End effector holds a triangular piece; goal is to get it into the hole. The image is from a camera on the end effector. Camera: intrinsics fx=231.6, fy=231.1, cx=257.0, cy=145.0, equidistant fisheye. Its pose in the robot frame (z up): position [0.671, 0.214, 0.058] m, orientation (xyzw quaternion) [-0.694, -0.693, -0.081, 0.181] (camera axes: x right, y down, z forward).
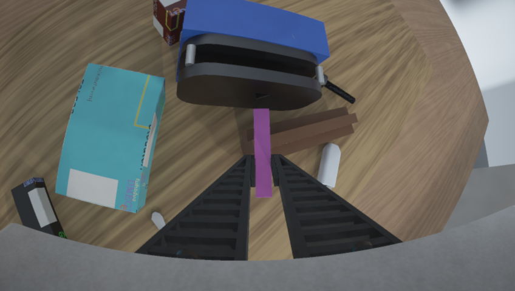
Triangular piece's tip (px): (261, 109)
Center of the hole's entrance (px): (259, 95)
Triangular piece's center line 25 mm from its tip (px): (262, 148)
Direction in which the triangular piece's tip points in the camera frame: [-0.03, -0.99, 0.14]
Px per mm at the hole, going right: 1.5
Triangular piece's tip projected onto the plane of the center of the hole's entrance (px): (260, 95)
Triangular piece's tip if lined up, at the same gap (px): (260, 110)
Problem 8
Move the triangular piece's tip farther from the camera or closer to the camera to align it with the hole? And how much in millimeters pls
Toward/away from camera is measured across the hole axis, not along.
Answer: 0.8 mm farther
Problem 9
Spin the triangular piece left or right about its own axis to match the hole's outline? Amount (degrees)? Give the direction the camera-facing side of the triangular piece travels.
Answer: Unclear from this view: probably between 10° right and 41° right. I'd look again from closer, or from another side.
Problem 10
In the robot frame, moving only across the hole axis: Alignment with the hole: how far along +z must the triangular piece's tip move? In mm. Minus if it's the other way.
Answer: -1.0
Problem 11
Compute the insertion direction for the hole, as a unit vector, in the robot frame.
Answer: [-1.00, 0.00, 0.00]
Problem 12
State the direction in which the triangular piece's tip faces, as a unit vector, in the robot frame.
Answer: [-1.00, 0.00, 0.00]
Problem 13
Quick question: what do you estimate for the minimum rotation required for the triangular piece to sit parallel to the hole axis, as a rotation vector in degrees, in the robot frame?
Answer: [0, 0, 0]
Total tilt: 0°
